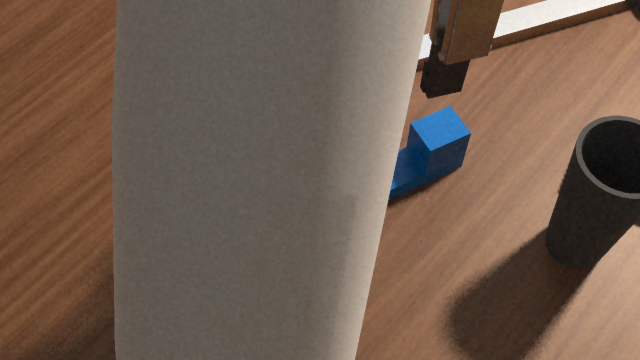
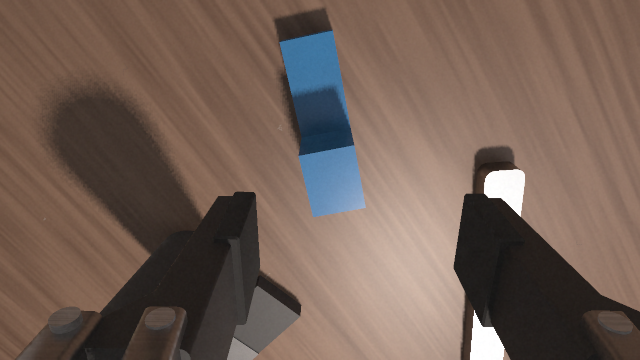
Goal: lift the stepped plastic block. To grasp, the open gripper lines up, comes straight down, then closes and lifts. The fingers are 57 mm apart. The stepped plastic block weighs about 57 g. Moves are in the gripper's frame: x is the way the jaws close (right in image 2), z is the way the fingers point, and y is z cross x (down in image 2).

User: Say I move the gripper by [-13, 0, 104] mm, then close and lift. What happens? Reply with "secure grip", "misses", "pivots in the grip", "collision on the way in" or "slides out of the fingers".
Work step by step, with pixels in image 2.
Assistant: Open fingertips: [262, 129] and [371, 130]
Their height above the table: 28 mm
Way in: clear.
The fingers overlap it by 16 mm from their tips.
Width at the pads: 28 mm
Once gripped, the pads press on it about 5° from head-on.
Weight: about 57 g
Center of mass: [327, 140], 3 mm horizontally from the middle of where it's gripped
The pads can hold that.
Answer: secure grip

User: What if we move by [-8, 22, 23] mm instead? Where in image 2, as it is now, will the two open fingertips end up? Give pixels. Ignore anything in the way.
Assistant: [247, 252] and [407, 253]

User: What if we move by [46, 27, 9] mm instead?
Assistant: [404, 288] and [577, 290]

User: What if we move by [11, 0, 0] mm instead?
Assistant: [296, 231] and [496, 232]

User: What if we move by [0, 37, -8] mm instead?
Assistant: [261, 351] and [449, 353]
